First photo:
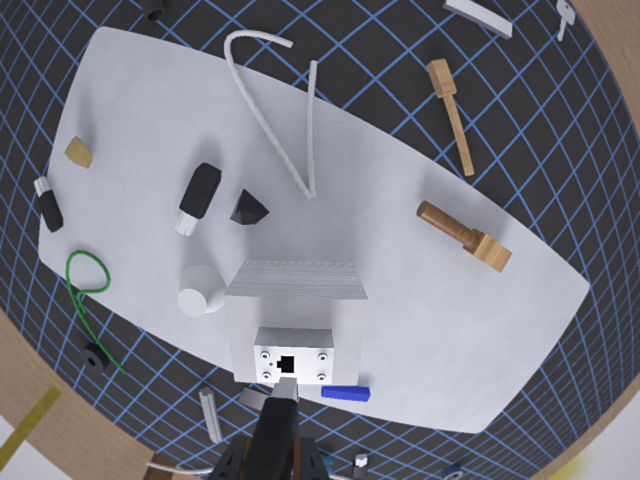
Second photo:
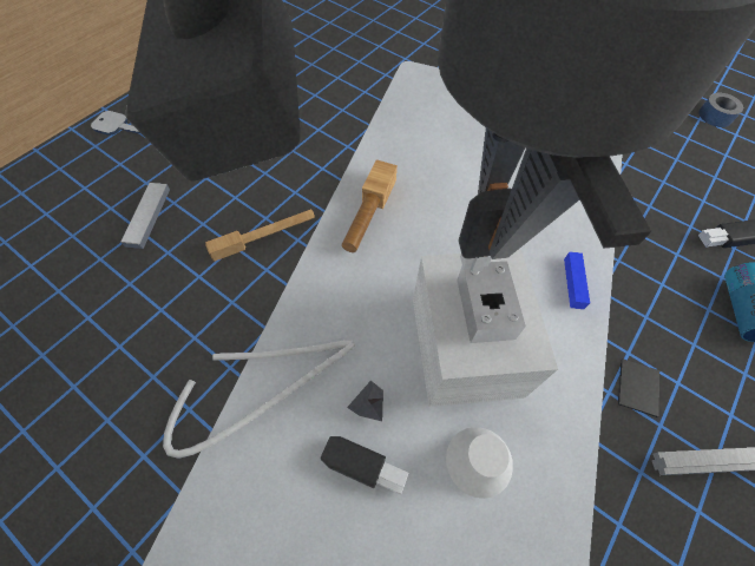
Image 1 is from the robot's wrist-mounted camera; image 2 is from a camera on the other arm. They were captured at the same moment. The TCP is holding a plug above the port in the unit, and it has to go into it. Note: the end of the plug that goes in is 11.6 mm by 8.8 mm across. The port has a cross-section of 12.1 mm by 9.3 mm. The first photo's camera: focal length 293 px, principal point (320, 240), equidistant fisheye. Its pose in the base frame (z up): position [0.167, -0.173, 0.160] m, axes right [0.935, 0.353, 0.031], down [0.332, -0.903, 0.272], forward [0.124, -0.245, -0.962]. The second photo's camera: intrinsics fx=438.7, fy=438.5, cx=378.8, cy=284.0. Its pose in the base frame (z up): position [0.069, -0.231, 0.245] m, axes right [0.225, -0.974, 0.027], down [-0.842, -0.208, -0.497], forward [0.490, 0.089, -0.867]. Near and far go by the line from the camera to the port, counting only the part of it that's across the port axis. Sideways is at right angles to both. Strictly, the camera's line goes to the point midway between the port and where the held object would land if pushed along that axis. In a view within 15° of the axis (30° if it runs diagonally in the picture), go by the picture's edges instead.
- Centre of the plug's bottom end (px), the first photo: (289, 387)
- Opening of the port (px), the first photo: (287, 364)
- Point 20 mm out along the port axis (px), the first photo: (285, 391)
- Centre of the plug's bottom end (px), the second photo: (474, 261)
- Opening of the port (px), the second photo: (492, 299)
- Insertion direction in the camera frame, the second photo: [-0.03, 0.50, 0.87]
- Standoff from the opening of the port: 34 mm
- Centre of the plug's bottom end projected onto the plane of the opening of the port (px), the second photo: (460, 296)
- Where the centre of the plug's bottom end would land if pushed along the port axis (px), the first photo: (293, 338)
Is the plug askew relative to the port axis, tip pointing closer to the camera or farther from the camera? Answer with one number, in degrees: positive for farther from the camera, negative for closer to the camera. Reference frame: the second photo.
7
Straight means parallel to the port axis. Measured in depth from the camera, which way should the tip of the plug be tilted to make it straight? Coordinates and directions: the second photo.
Toward the camera
